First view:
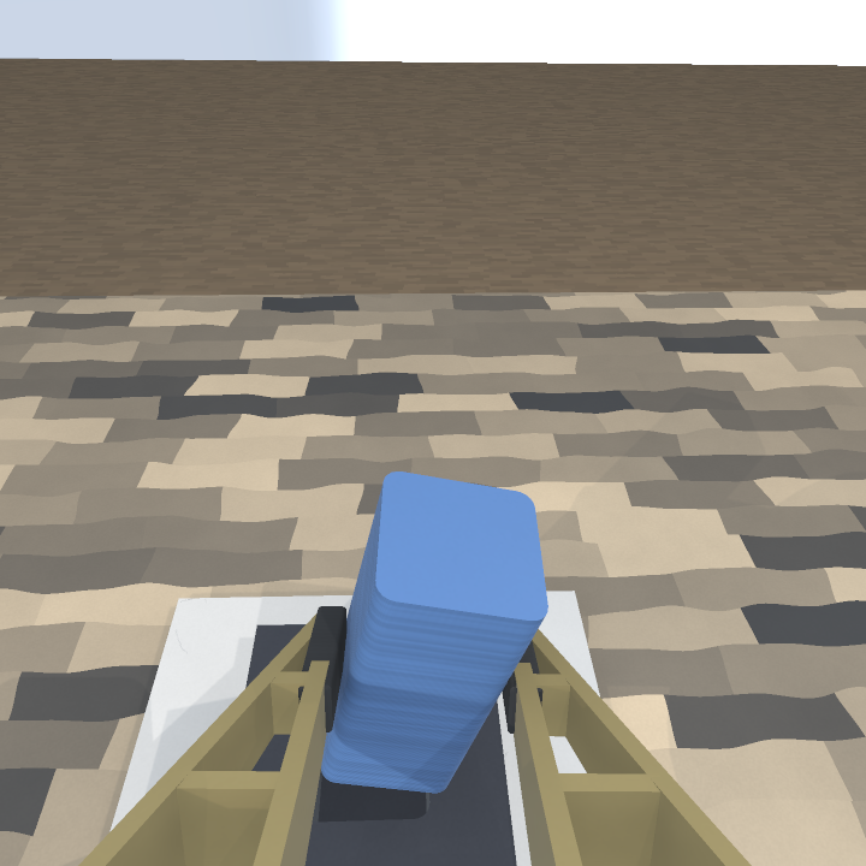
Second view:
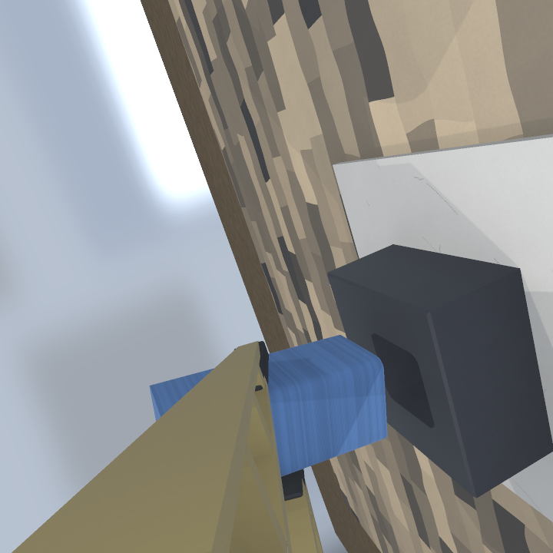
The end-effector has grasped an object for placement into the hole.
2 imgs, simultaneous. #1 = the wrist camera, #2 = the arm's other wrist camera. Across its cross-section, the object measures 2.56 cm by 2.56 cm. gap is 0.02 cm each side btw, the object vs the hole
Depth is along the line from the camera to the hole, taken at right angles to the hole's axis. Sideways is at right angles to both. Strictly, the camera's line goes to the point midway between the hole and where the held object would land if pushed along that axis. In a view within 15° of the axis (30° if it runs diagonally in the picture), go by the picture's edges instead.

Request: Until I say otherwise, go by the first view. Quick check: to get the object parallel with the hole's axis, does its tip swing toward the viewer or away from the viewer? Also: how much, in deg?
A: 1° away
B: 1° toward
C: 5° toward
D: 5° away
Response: C
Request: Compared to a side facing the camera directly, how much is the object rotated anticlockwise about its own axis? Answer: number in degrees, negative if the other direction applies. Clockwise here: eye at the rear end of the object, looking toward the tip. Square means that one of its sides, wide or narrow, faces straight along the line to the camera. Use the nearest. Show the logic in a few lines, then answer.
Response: Across its tip, its midline runs from [326, 717] to [448, 731]
Square to the camera, that would run from [331, 699] to [445, 749]
So it's rolled about 18° anticlockwise
So: 18
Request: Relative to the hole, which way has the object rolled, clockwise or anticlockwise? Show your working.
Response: Across its tip, its midline runs from [326, 717] to [448, 731]
Matched to the hole, that would run from [326, 719] to [448, 729]
So it's rolled about 2° clockwise
So: Clockwise
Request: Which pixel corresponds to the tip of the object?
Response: [388, 724]
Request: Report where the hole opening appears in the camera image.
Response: [368, 758]
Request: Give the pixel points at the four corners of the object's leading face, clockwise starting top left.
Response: [333, 660], [448, 675], [449, 794], [318, 781]
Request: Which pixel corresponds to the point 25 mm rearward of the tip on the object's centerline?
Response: [414, 660]
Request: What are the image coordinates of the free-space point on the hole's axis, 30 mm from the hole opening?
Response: [362, 678]
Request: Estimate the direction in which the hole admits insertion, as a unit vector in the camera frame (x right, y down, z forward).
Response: [-0.02, 0.79, 0.62]
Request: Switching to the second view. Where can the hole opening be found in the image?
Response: [401, 378]
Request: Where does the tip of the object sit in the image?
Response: [360, 384]
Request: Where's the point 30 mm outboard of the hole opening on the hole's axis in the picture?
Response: [317, 421]
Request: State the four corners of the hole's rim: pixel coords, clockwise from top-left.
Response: [369, 330], [416, 356], [436, 432], [388, 396]
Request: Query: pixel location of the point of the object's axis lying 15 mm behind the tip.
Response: [316, 397]
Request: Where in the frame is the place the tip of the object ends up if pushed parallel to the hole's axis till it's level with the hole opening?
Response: [397, 365]
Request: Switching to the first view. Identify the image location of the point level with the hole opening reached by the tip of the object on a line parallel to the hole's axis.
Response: [389, 757]
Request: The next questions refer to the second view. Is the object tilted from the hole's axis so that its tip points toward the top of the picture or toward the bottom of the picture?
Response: Down
